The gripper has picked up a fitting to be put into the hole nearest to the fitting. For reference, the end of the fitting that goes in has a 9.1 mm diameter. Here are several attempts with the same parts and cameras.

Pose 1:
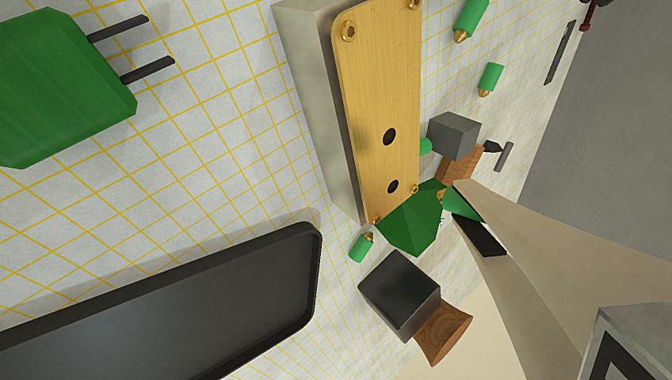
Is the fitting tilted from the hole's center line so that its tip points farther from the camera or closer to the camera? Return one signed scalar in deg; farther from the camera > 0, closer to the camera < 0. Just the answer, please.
9.8
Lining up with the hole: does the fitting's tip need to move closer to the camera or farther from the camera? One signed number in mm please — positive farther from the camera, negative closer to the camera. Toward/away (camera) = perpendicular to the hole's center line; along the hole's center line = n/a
3.0
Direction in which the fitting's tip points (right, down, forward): [-0.60, -0.24, 0.76]

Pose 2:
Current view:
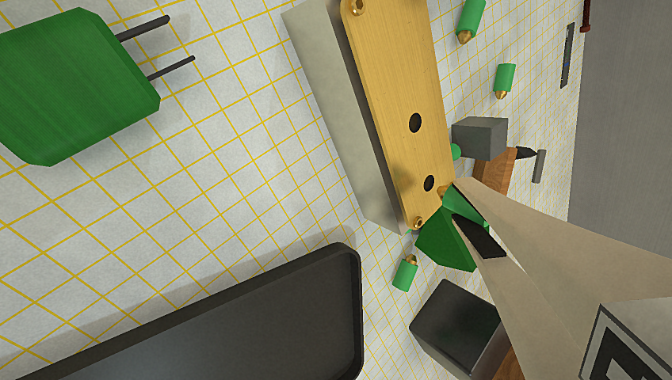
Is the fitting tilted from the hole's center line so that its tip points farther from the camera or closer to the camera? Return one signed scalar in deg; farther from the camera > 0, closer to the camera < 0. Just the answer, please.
-6.8
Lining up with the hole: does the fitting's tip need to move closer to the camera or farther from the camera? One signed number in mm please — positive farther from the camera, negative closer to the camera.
2.8
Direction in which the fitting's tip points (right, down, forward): [-0.64, -0.40, 0.66]

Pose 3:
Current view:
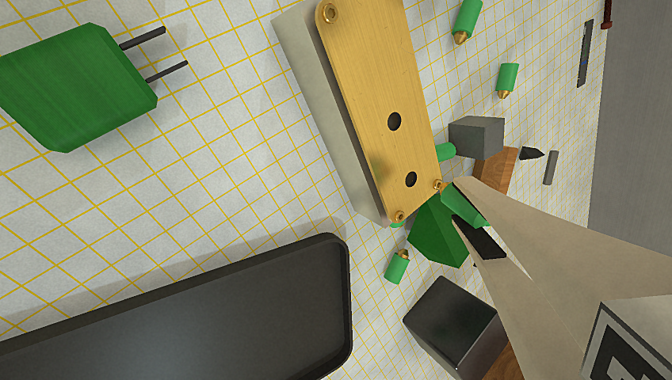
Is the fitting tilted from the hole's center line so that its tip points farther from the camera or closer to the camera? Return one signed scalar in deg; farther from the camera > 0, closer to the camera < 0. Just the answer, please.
0.0
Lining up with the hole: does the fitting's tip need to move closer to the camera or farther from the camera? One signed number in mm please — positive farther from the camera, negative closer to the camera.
-2.0
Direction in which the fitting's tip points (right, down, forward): [-0.42, -0.51, 0.74]

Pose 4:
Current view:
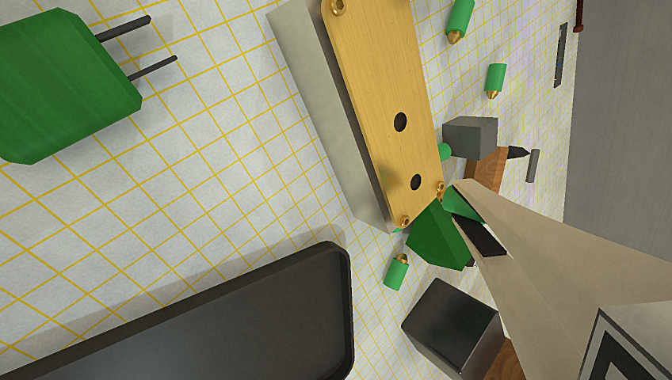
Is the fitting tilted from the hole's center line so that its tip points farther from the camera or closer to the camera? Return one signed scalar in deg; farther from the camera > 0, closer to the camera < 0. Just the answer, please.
0.0
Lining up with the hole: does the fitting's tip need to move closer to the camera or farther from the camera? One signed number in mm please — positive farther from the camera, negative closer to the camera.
-3.4
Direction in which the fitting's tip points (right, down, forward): [-0.60, -0.24, 0.76]

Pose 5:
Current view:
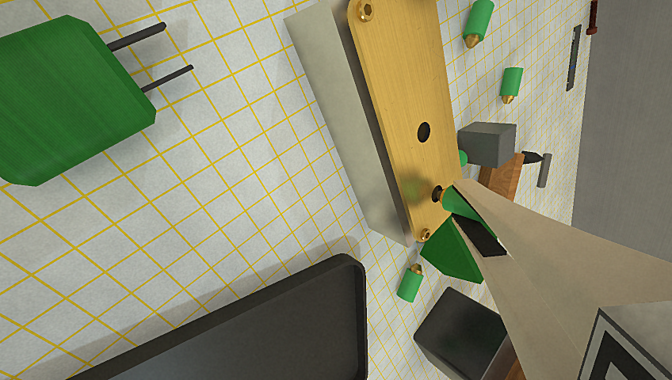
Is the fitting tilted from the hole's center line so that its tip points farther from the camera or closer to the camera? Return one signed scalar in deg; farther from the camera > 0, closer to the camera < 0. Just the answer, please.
0.0
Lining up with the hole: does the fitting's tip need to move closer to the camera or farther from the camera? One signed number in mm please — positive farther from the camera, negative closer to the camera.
0.0
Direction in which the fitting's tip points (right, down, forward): [-0.60, -0.24, 0.76]

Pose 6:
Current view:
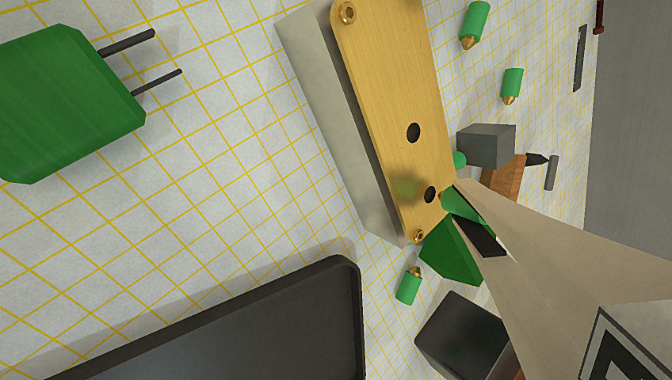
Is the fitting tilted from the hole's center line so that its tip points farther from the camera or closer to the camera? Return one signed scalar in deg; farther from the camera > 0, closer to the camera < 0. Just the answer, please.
7.3
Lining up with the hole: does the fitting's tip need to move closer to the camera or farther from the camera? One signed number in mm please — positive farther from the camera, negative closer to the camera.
-5.2
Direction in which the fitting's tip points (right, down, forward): [-0.46, -0.22, 0.86]
